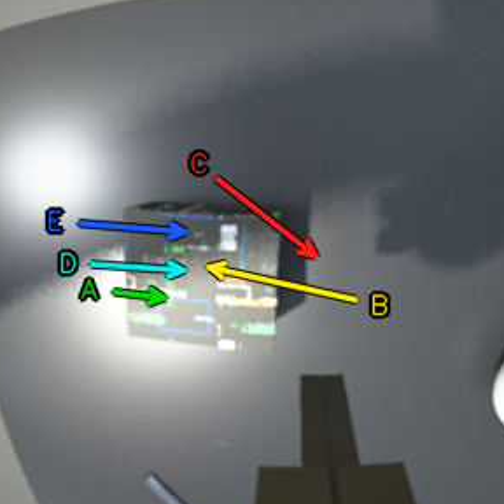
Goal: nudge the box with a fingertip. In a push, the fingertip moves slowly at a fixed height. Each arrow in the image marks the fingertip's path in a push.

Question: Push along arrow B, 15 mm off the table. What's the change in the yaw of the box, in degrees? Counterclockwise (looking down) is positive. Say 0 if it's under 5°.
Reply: 0

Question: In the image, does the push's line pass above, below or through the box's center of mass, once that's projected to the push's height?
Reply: Through it

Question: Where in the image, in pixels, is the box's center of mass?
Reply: (206, 271)
